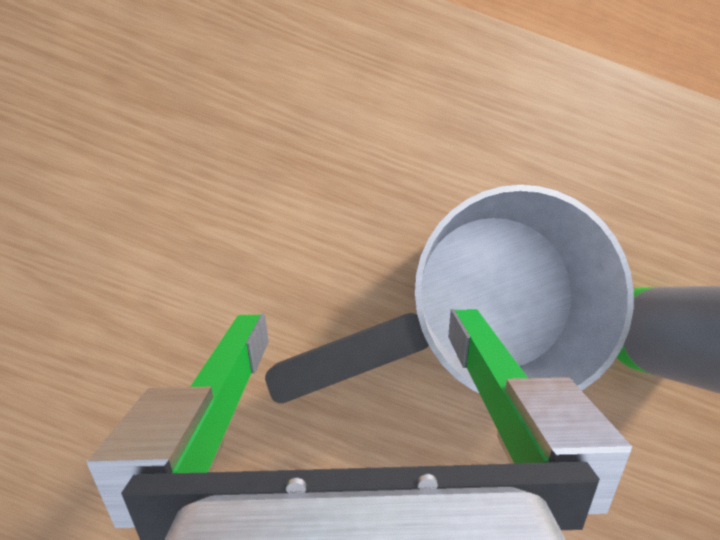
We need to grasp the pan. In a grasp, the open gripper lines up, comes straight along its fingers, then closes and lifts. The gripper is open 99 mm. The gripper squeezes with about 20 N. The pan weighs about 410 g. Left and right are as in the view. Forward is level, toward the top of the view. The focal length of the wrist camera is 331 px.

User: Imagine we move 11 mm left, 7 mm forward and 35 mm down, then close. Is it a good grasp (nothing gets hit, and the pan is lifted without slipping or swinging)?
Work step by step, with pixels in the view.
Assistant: Open fingertips: (264, 310) and (416, 306)
Their height above the table: 22 mm
Way in: a finger hits the pan at (427, 340).
Answer: No.

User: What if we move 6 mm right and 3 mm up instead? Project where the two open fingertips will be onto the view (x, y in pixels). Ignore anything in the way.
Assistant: (277, 328) and (462, 323)
